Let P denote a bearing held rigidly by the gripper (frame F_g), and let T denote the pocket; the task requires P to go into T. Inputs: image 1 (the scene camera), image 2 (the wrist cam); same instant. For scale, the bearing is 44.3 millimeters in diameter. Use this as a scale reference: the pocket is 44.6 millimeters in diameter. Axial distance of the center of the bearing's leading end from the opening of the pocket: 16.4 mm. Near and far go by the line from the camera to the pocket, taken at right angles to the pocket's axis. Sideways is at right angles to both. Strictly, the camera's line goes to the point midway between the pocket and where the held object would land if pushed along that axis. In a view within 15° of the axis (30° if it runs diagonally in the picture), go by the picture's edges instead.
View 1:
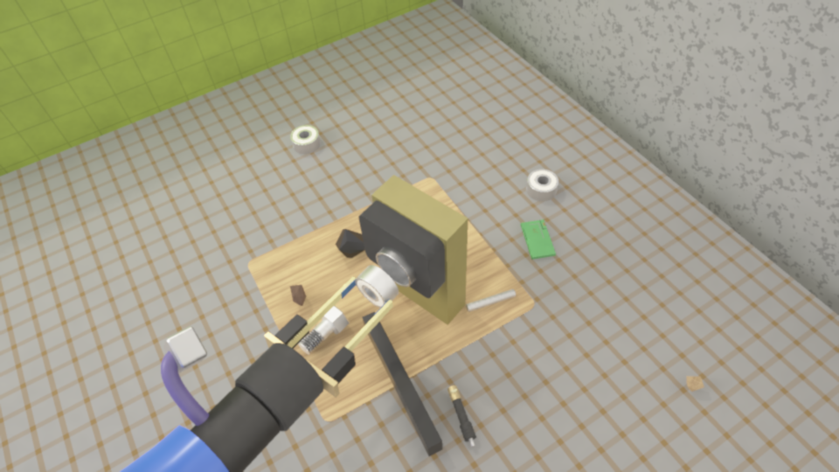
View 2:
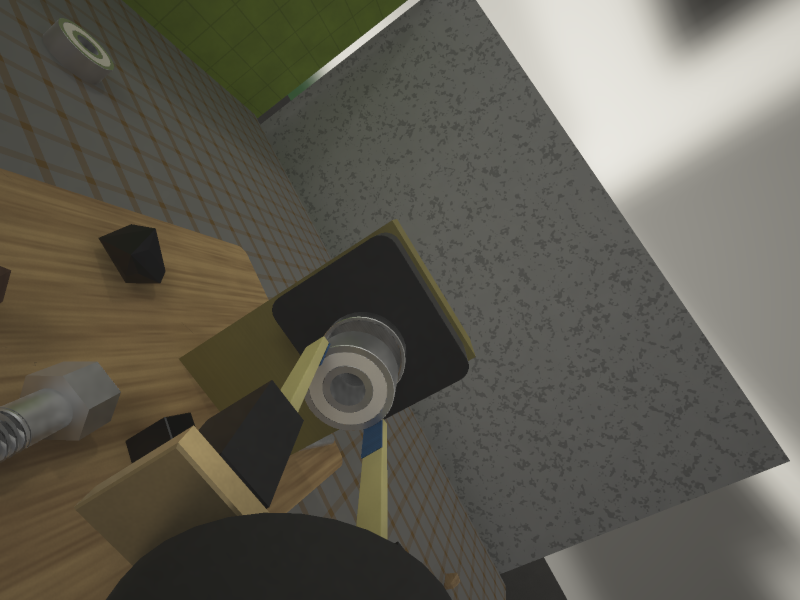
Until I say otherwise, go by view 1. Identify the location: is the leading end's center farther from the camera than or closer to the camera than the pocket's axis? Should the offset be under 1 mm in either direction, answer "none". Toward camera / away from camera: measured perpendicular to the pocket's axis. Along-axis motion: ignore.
none
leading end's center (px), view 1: (383, 280)
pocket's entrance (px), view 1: (392, 270)
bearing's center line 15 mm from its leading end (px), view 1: (373, 289)
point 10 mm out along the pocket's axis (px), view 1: (386, 276)
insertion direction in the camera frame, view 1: [0.63, -0.64, 0.44]
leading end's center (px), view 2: (355, 371)
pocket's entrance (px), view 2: (361, 359)
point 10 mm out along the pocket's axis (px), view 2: (358, 366)
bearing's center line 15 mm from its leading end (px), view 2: (350, 384)
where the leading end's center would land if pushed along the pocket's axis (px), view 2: (361, 359)
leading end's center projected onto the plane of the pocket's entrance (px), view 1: (392, 270)

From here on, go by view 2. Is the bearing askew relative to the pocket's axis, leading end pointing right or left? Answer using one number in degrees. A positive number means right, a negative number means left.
0

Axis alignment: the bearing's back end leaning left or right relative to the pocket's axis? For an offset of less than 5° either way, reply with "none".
none
